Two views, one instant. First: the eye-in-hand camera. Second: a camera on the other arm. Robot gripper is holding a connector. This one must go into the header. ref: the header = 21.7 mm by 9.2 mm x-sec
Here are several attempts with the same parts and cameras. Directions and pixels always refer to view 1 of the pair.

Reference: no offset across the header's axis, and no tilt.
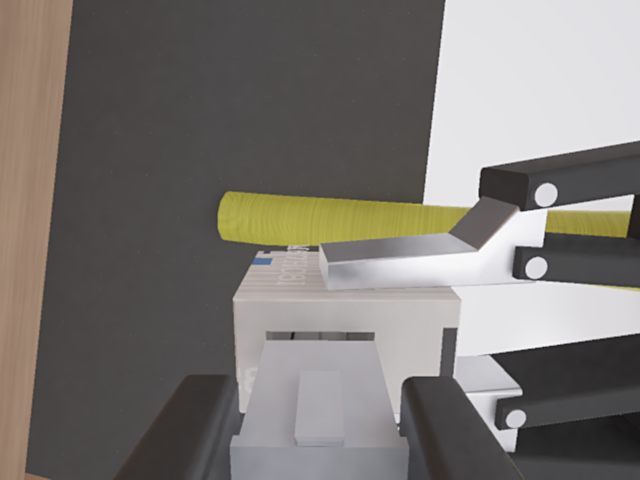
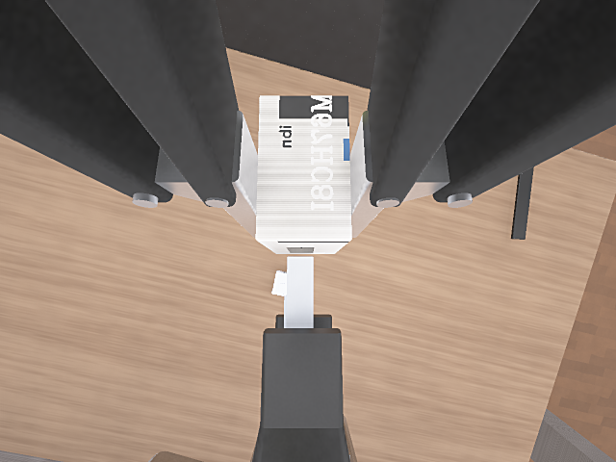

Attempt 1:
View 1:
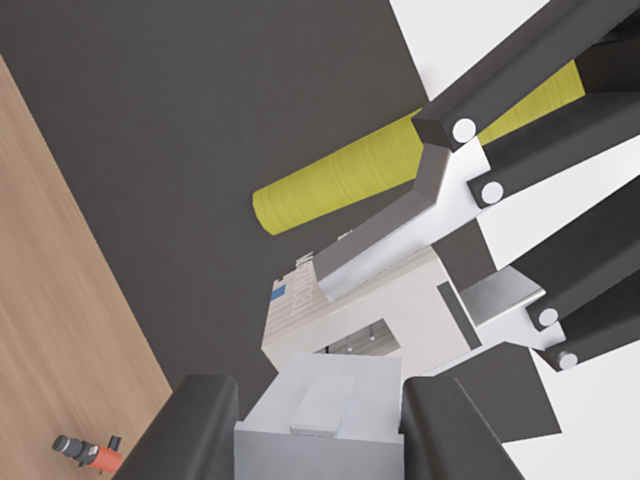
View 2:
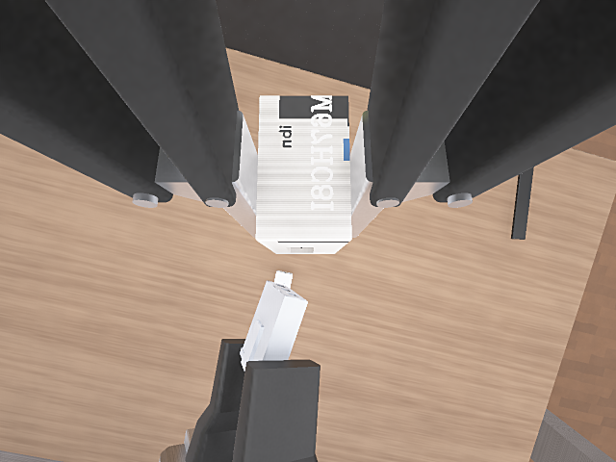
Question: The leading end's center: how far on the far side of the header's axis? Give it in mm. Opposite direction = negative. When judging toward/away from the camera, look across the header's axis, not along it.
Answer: -5
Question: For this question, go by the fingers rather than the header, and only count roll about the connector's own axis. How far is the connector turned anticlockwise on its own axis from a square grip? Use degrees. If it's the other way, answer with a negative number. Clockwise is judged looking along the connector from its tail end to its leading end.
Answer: 3
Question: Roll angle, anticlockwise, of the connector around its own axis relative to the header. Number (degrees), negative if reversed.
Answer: -27

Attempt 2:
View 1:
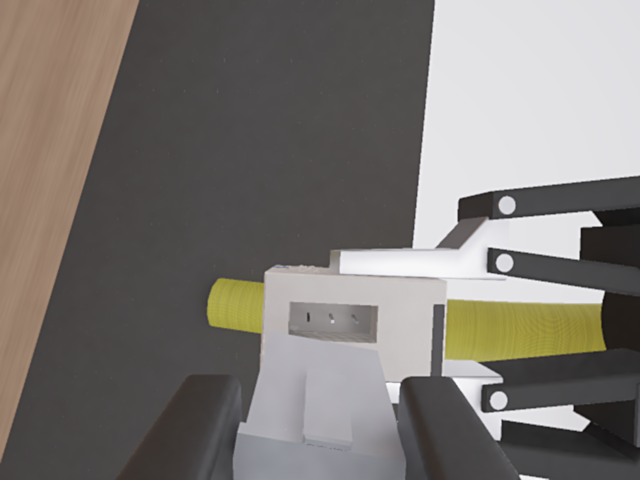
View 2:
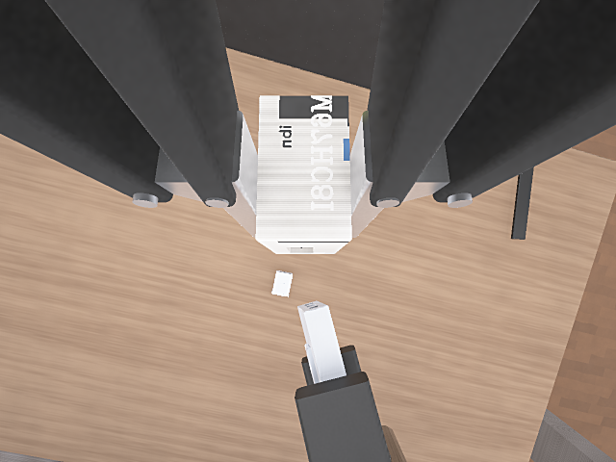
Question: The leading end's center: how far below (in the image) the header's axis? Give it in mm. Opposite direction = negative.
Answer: 4
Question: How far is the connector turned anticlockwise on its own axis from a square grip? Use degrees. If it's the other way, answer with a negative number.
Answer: -11
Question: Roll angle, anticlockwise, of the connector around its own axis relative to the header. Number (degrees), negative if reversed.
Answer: -8

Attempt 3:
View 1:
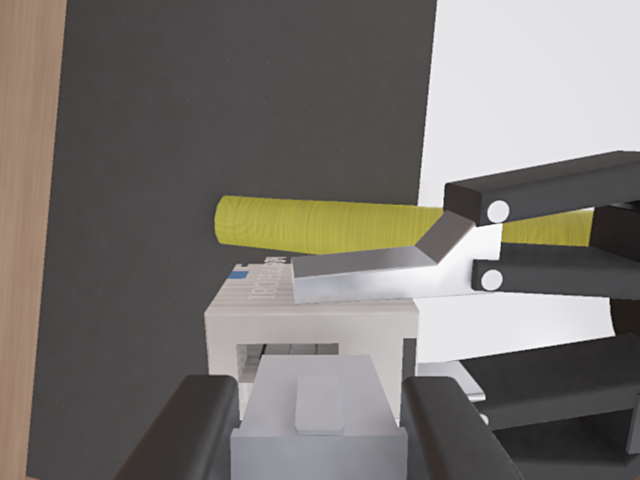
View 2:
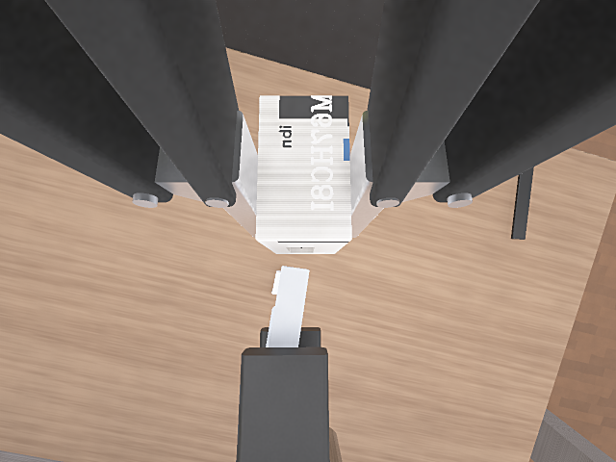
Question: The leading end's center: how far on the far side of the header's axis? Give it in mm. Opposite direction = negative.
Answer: -2
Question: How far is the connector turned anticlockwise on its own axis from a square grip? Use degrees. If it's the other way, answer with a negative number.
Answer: 0
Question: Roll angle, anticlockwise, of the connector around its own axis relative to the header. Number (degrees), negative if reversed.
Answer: -1

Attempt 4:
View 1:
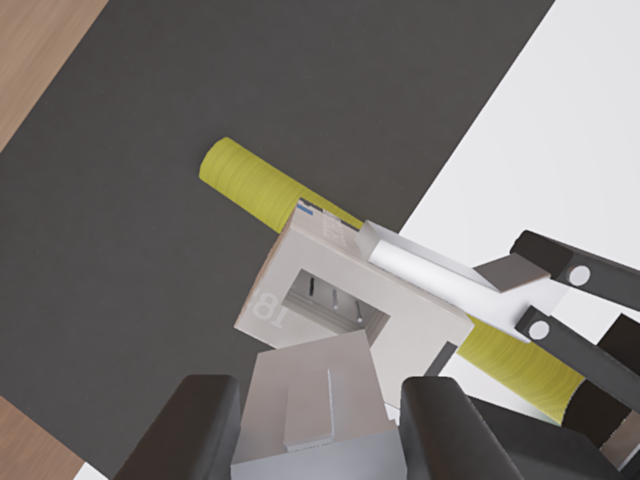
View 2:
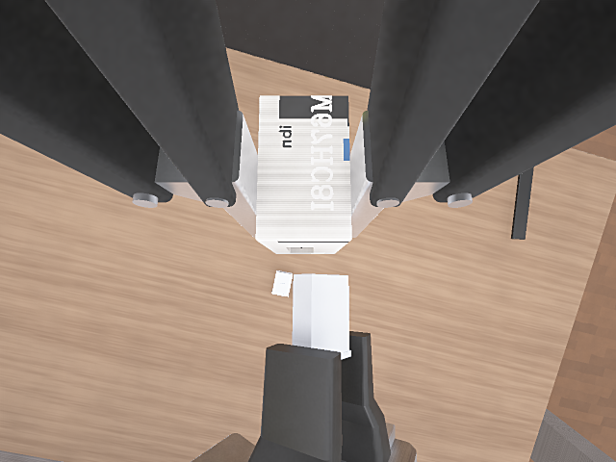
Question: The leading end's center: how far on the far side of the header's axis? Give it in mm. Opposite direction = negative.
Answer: 6
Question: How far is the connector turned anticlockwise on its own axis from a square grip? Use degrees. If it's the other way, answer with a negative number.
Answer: 14
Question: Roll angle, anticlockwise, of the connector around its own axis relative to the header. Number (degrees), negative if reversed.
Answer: 43

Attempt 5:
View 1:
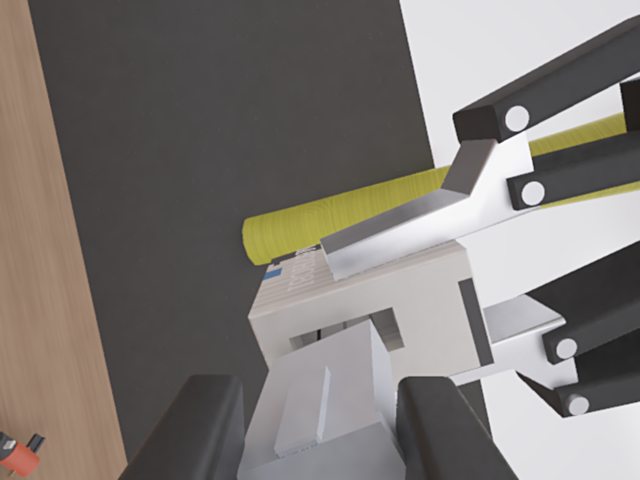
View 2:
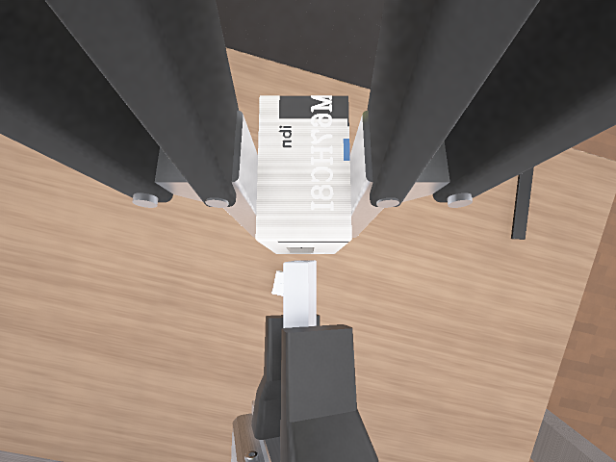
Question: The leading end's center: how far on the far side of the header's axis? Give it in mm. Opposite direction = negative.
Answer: 1
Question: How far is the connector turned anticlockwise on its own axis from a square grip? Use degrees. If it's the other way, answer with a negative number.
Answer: 28
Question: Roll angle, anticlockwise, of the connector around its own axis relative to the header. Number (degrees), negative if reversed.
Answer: 9
